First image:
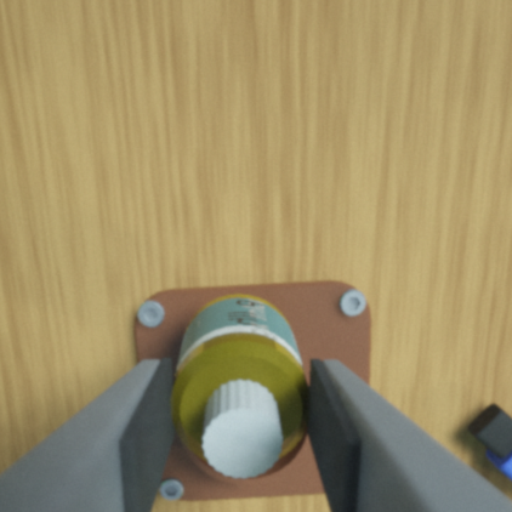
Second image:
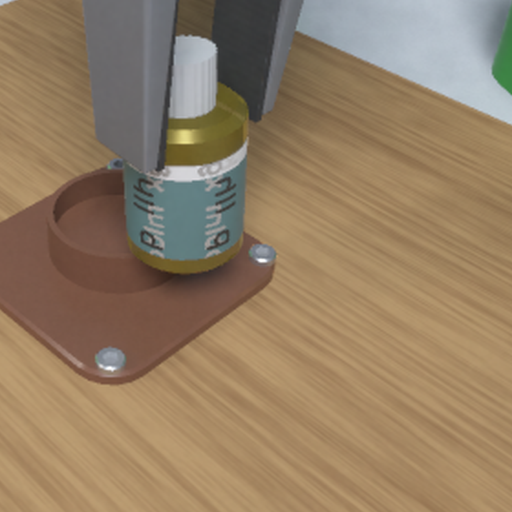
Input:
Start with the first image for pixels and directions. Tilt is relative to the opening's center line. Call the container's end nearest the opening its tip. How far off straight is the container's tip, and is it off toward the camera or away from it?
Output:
5°, toward the camera
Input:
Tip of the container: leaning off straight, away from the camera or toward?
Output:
Toward
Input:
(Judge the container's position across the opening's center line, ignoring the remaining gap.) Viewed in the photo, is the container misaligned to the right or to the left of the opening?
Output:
Left
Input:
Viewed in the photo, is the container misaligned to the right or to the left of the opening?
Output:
Left
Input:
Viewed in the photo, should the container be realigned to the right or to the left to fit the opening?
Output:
Right
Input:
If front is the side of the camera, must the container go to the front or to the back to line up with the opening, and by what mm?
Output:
To the back, 21 mm.
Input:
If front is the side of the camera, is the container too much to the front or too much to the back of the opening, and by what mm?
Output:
Too much to the front, 21 mm.
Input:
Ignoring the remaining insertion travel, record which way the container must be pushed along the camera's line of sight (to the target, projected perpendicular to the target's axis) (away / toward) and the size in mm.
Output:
Away, 21 mm
